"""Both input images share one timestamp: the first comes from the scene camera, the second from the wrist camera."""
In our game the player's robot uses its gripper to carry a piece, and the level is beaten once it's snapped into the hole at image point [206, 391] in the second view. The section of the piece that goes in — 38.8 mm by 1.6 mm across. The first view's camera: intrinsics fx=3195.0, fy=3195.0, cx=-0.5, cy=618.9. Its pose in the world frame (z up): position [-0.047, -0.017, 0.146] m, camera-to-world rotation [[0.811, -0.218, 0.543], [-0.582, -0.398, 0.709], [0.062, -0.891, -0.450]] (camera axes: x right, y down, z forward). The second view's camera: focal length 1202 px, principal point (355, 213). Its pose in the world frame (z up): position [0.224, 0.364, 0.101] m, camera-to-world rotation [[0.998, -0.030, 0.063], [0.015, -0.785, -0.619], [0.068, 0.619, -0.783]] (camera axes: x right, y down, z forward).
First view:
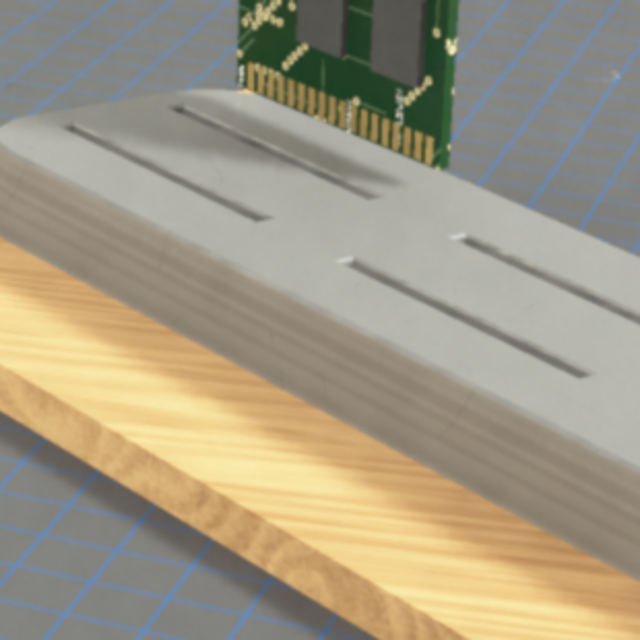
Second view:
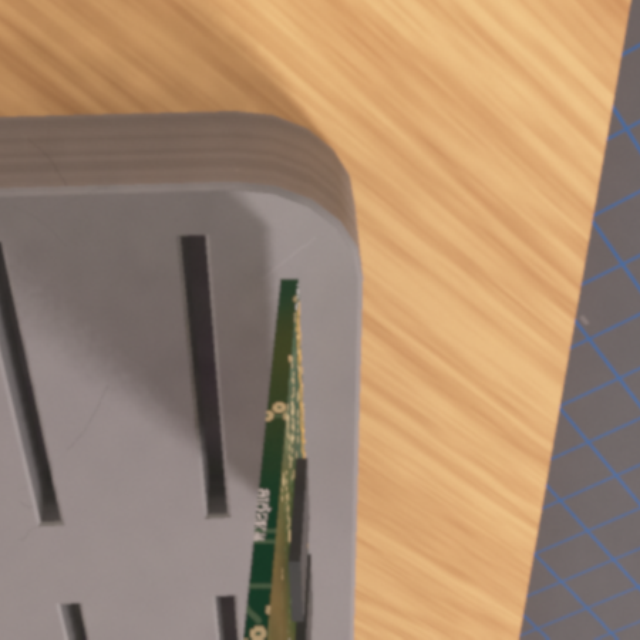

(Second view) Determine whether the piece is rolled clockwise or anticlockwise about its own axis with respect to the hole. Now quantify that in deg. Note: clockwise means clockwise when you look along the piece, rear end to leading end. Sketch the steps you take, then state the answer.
Across its leading end, its midline runs from (288, 425) to (304, 425)
Matched to the hole, that would run from (288, 424) to (304, 425)
So it's rolled about 1° anticlockwise
Answer: 1° anticlockwise
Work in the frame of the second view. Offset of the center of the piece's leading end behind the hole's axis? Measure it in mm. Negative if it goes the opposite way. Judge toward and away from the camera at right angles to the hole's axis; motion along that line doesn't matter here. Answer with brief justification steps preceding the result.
The second view: leading end at (296, 425), hole at (206, 391)
The first view: leading end at (339, 126), hole at (272, 150)
Let g be the gap along the axis, d the offset away from the second view's camera, and s the offset to the right in the second view
s ≈ 8.9 mm
In the second view it looks 3.1 mm out along the axis: 0.73 g + 0.69 d - 0.03 s = 3.1
In the first view it looks 3.8 mm out along the axis: 0.95 g - 0.24 d + 0.2 s = 3.8
Solving: g = 2.7 mm, d = 2.1 mm
Answer: +2.1
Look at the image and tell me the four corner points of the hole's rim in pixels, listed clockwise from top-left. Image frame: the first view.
(169, 107), (183, 105), (382, 196), (368, 198)
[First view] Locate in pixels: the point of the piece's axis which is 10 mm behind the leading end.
(342, 51)
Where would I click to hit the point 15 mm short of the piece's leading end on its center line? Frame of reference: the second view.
(286, 551)
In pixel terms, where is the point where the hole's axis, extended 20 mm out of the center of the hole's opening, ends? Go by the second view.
(199, 561)
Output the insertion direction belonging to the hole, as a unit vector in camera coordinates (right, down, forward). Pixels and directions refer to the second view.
[-0.07, -0.62, 0.78]
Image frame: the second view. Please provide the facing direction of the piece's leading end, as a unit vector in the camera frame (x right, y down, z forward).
[0.02, -0.62, 0.79]
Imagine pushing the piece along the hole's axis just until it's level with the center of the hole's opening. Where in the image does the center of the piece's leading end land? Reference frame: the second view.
(295, 404)
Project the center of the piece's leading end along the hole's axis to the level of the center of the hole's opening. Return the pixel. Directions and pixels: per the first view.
(337, 146)
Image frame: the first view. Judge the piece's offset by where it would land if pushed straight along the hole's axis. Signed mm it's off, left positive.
-8.2 mm
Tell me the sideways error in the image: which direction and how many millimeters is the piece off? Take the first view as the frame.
Right, 8.2 mm
